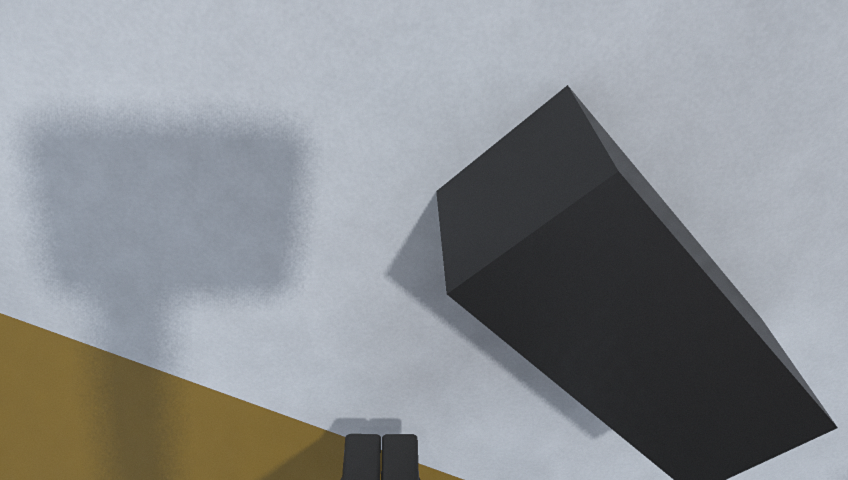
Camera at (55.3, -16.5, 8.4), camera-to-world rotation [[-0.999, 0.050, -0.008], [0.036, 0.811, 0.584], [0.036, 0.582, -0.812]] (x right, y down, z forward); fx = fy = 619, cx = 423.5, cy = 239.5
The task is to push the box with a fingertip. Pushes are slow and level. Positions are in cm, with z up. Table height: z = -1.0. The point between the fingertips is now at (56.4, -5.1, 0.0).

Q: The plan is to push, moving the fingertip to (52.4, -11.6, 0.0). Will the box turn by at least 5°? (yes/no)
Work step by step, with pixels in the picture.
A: The push goes from (381, 445) to (603, 173).
In the picture, it goes mostly up.
The center of mass is at (635, 308). Projected to the push's height, it's at (628, 292).
The push's line passes left of the center of mass.
Pushing up, left of the center of mass, turns it clockwise.
Answer: yes
